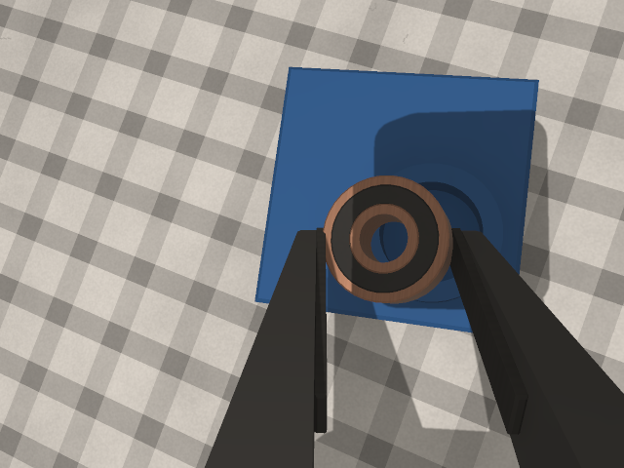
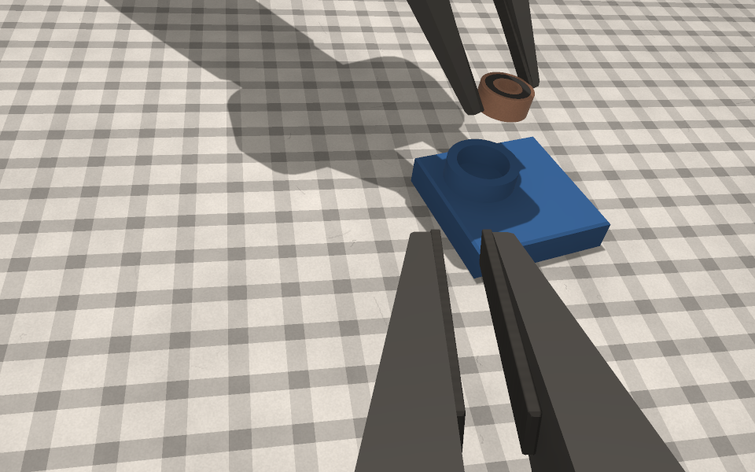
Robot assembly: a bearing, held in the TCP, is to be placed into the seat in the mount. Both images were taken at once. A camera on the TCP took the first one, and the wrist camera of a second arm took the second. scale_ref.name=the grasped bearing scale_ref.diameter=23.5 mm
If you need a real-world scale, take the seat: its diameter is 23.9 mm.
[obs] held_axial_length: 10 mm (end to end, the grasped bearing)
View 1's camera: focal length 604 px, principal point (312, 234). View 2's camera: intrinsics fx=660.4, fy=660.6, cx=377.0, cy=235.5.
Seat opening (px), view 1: (430, 231)
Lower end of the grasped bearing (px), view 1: (393, 244)
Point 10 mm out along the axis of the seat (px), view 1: (429, 225)
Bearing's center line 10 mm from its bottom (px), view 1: (383, 238)
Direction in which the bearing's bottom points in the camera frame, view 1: [0.30, 0.12, 0.95]
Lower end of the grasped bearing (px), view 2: (500, 106)
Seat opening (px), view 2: (483, 161)
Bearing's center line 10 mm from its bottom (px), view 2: (507, 86)
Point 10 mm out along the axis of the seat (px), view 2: (488, 143)
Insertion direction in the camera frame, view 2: [-0.10, 0.70, 0.71]
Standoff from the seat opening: 23.7 mm
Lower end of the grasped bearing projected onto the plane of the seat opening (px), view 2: (488, 150)
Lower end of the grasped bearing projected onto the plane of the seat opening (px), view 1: (400, 255)
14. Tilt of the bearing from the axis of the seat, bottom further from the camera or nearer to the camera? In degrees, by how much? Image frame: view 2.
4° nearer
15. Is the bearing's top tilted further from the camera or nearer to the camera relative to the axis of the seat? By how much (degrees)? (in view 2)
4° further
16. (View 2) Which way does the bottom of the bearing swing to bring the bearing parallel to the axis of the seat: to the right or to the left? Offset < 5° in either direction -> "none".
none
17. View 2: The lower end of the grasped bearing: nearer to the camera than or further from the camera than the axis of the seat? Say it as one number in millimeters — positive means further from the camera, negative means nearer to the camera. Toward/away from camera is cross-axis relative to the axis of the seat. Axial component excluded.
8.8
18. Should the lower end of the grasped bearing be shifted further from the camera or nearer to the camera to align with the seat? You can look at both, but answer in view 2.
Nearer
